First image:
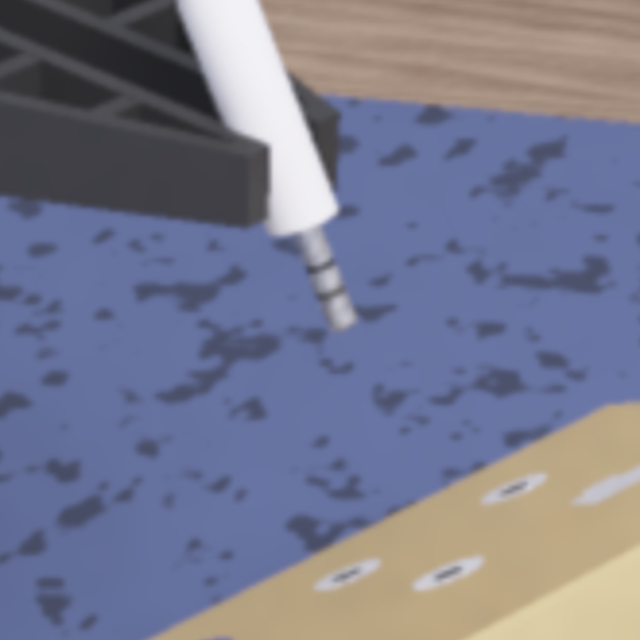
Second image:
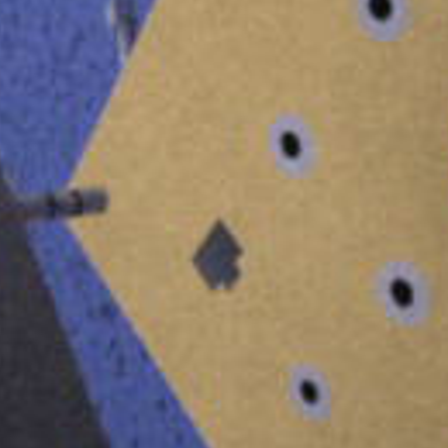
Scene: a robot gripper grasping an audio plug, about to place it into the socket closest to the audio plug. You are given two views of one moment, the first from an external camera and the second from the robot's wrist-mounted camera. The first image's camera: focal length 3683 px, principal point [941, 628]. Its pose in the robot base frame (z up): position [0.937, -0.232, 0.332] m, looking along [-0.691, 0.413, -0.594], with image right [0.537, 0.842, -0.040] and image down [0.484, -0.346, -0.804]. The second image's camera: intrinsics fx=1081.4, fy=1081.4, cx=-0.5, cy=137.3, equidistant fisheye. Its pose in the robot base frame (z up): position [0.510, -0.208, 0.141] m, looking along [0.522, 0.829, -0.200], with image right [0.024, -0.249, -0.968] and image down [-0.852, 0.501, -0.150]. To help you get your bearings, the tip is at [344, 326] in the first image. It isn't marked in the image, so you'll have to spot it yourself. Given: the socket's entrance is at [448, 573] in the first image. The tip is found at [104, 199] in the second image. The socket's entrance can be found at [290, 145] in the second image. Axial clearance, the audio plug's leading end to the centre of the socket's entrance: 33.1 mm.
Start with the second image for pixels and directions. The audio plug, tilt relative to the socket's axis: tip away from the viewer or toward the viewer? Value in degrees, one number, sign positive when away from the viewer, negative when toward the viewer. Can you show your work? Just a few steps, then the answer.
If it were straight, the audio plug would be seen about 57° from end-on
It's seen about 59° from end-on
Its tail end leans 59 - 57 = 2° away from the viewer, so its tip points toward the viewer
Answer: -2

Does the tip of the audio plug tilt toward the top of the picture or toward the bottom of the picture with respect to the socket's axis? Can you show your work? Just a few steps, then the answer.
Tip at [104, 199]
10 mm back along its center line: [33, 208]
If it were straight, that would be at [36, 218]
The difference has a component of 11.2 px toward the top of the picture
At about 8.34 px/mm, that's 11.2 / 8.34 = 1.3 mm
Its tail end leans asin(1.3 / 10) = 7° that way, so its tip points toward the bottom of the picture
Answer: down
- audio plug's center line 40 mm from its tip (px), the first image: [222, 16]
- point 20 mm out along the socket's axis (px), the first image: [385, 425]
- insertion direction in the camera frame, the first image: [0.34, 0.90, 0.26]
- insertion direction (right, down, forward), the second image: [0.85, -0.20, 0.48]
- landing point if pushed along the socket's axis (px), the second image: [290, 144]
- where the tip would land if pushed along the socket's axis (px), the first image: [448, 573]

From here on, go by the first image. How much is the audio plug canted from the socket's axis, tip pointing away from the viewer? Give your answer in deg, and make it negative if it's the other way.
8

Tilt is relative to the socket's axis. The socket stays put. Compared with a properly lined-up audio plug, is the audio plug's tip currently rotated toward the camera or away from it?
The tip is rotated 8° away from the camera.

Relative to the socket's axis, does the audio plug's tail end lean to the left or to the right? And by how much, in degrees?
right, 1°

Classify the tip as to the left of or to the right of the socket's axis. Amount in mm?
0.0 mm
